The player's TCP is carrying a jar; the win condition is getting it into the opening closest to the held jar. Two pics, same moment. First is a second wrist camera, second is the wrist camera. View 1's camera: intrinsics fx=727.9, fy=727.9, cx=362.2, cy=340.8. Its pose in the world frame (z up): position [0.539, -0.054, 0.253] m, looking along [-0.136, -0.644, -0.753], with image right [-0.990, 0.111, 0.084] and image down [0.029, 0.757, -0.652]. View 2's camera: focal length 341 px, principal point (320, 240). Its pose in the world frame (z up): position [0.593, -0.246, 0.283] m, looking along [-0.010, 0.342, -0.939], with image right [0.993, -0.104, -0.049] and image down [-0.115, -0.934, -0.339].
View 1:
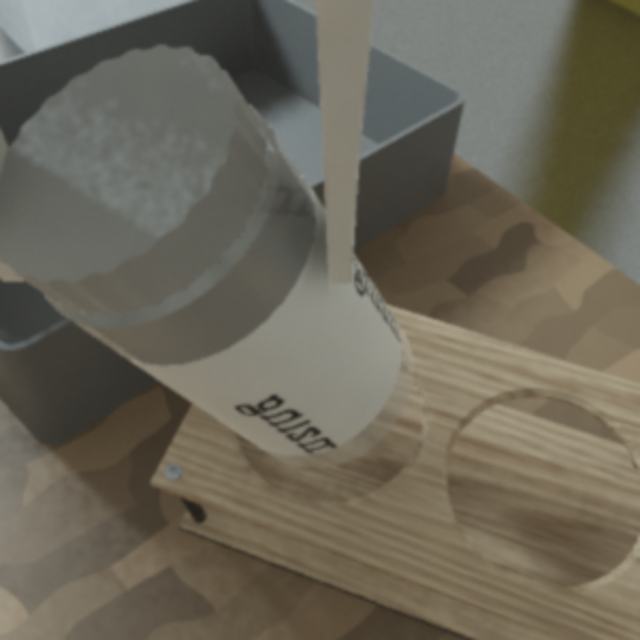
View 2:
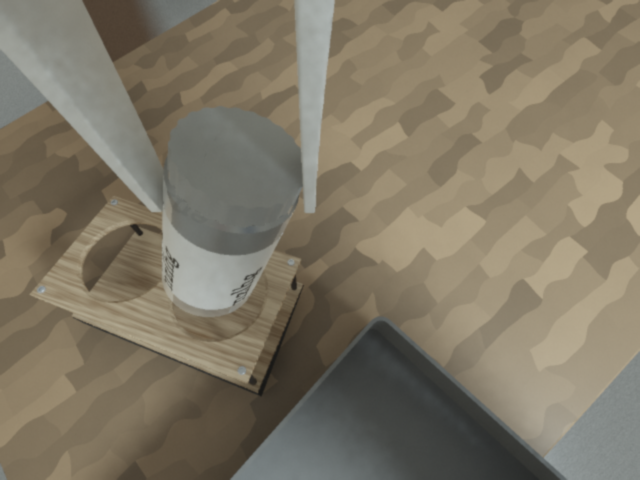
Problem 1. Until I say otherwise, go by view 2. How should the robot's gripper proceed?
Tilt the jar's back end 20.3° to the left and 3.4° toward the bottom of the picture, pivoting on its leading end. Then push it straight in.
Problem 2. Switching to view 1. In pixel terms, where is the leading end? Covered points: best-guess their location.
(327, 381)
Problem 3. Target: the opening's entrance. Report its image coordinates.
(329, 408)
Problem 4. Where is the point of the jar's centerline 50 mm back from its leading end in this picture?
(251, 303)
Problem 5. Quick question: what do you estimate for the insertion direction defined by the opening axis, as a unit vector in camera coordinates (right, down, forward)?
[-0.02, 0.51, 0.86]
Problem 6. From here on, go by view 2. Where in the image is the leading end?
(210, 275)
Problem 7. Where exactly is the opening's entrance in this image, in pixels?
(218, 292)
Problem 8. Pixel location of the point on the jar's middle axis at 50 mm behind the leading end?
(221, 232)
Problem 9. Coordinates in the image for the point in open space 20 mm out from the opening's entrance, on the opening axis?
(211, 280)
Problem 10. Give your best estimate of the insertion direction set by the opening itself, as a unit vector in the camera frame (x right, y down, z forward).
[-0.02, 0.51, 0.86]
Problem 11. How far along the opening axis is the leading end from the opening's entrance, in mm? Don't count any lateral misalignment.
23 mm
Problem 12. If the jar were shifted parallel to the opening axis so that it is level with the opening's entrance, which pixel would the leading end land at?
(219, 289)
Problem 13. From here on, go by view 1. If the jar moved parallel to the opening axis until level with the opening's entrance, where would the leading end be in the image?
(329, 413)
